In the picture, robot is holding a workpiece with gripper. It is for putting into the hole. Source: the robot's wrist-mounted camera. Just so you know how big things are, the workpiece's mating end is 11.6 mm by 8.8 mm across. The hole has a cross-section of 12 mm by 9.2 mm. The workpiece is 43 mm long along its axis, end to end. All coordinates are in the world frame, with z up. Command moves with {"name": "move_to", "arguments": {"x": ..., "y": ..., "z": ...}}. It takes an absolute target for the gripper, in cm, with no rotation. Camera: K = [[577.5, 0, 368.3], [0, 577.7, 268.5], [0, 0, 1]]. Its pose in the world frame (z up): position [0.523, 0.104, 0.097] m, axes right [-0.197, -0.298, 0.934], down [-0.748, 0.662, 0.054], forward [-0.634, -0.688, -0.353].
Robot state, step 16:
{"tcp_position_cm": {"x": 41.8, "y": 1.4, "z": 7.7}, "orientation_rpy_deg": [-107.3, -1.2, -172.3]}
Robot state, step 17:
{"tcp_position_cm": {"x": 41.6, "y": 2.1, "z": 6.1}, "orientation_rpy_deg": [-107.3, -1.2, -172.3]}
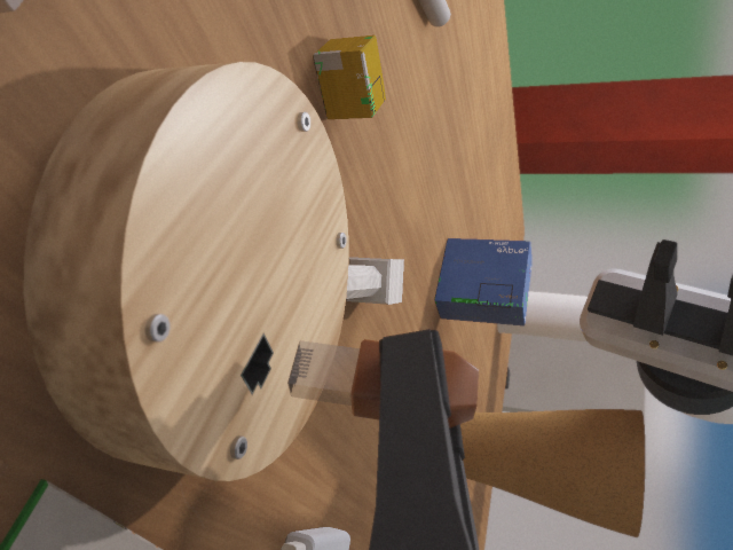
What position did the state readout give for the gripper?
{"x": 41.6, "y": 2.1, "z": 6.1}

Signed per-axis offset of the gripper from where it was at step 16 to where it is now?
{"x": -0.2, "y": 0.7, "z": -1.6}

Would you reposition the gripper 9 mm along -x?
{"name": "move_to", "arguments": {"x": 40.7, "y": 2.1, "z": 6.1}}
